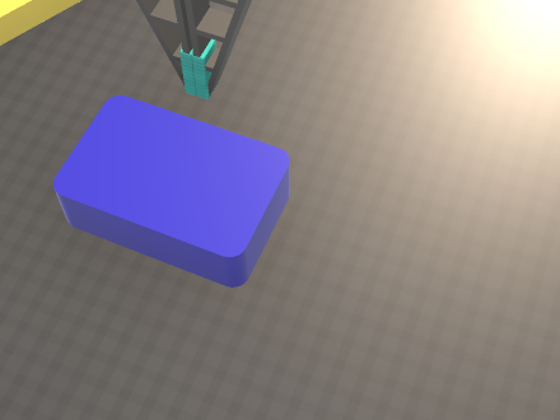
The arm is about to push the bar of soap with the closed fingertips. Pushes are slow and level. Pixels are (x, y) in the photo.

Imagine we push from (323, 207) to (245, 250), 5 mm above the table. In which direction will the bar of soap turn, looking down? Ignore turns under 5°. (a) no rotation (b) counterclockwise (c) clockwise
c
